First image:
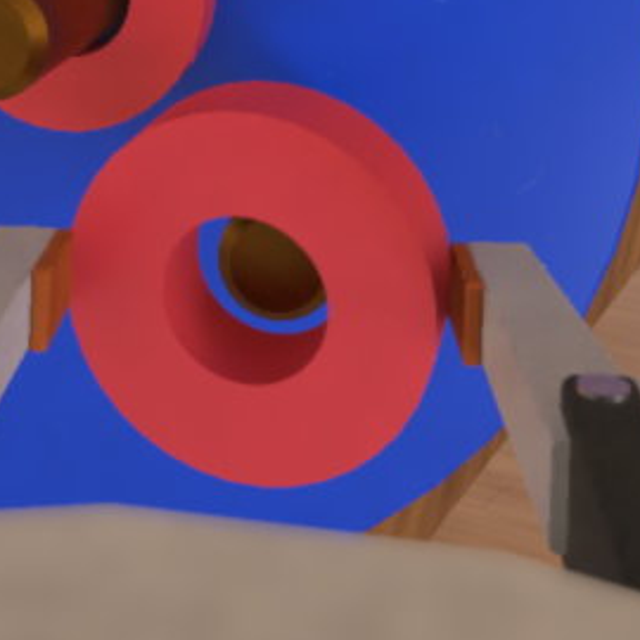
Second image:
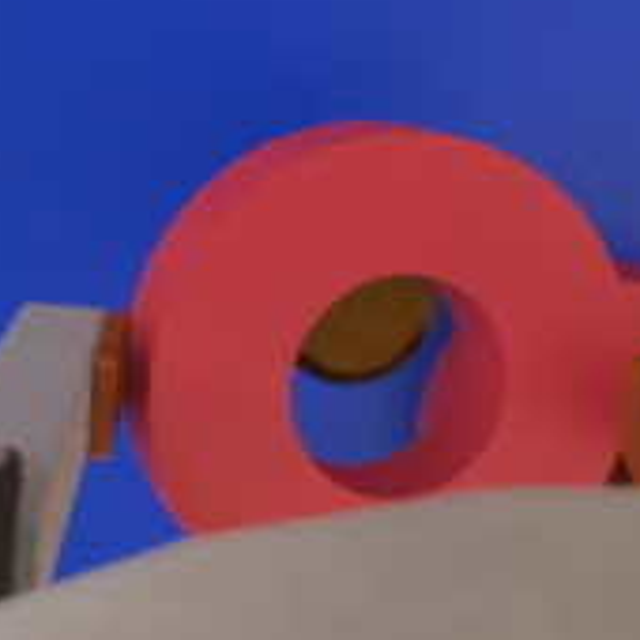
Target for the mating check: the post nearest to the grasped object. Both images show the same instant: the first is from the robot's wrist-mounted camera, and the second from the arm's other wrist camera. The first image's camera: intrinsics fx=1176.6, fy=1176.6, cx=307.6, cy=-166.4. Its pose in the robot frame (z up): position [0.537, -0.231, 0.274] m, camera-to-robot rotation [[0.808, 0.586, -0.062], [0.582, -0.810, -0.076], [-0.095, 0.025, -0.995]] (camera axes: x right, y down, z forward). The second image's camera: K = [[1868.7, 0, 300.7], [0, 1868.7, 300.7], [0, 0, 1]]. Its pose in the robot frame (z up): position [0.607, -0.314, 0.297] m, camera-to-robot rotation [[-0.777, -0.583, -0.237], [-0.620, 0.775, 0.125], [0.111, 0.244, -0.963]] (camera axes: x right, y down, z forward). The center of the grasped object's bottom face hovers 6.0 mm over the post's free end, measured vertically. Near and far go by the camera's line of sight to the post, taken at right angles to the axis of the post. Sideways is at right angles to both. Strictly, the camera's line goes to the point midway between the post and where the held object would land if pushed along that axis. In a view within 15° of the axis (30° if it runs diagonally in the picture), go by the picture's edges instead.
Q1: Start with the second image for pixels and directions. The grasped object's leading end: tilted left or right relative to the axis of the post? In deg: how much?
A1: 11° left
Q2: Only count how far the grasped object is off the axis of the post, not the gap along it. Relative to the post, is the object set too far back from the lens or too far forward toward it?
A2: Too far back from the lens, 3.0 mm.
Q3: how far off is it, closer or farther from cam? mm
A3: farther, 3.0 mm
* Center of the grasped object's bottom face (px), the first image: (273, 255)
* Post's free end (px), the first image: (277, 265)
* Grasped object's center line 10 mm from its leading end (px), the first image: (249, 291)
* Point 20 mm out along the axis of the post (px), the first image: (257, 330)
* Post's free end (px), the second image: (354, 309)
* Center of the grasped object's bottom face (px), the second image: (358, 360)
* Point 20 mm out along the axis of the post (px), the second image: (384, 364)
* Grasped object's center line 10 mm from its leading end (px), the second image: (391, 382)
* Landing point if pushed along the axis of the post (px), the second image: (350, 344)
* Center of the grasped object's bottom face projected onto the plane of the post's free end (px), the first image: (279, 238)
